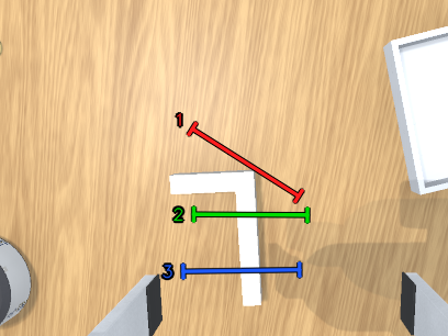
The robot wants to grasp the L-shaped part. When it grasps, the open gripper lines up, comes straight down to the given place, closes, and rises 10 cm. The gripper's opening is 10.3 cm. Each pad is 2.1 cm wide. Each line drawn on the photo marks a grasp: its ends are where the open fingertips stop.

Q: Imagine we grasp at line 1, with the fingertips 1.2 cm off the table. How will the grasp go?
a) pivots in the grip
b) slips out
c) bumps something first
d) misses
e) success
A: b
